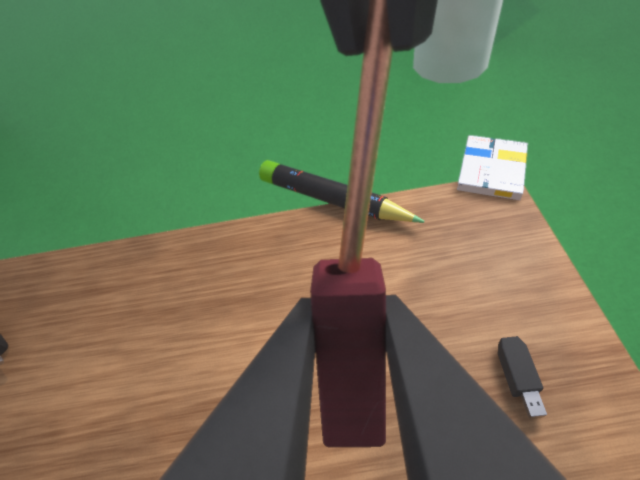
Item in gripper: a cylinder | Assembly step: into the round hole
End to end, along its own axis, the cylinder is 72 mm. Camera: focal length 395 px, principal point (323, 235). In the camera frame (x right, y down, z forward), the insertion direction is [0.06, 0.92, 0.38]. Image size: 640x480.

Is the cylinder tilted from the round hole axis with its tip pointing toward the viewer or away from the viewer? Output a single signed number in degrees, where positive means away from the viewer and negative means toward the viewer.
6
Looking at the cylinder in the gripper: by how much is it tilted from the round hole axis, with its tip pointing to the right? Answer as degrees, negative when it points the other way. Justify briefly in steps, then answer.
Tip at (349, 266)
50 mm back along its center line: (374, 80)
If it were straight, that would be at (341, 78)
The difference has a component of 31.5 px to the right
At about 4.34 px/mm, that's 31.5 / 4.34 = 7.3 mm
Its back end leans asin(7.3 / 50) = 8° that way, so its tip points to the left
So: -8
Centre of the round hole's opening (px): (337, 269)
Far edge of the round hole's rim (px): (337, 263)
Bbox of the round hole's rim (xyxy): [324, 263, 350, 275]
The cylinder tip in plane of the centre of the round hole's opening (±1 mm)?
Yes
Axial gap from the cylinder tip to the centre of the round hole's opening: 0.7 mm
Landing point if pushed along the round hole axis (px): (349, 268)
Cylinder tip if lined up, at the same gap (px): (337, 266)
